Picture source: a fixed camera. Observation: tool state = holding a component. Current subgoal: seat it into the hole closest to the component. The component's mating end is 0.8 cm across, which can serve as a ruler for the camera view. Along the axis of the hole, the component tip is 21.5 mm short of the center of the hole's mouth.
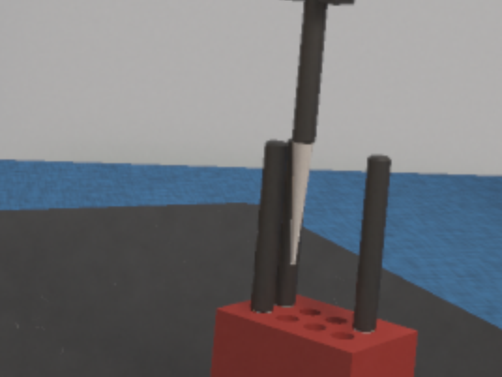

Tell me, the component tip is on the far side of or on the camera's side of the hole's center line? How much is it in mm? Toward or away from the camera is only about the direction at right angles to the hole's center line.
Can't tell exactly from this view: somewhere between 2 mm to the camera's side and 9 mm to the far side. A closer look or another angle would help.
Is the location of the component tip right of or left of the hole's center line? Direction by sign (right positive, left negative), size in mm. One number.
0
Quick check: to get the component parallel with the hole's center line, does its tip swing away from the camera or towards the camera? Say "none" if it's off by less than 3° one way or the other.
none
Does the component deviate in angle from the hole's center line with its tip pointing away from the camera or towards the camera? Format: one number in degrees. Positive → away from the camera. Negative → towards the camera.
0
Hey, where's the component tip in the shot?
[292, 264]
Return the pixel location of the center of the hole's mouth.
[287, 318]
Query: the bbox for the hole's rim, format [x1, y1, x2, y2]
[276, 314, 299, 322]
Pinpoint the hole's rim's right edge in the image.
[299, 319]
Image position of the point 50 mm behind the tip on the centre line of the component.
[303, 137]
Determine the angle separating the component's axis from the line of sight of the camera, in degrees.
76°
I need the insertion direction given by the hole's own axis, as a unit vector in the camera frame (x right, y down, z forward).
[-0.09, 1.00, 0.01]
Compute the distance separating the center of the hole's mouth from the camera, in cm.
53.9 cm
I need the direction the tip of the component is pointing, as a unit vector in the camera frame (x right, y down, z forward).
[-0.09, 1.00, 0.01]
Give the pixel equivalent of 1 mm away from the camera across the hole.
0.8
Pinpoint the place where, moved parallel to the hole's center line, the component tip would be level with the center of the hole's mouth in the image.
[287, 318]
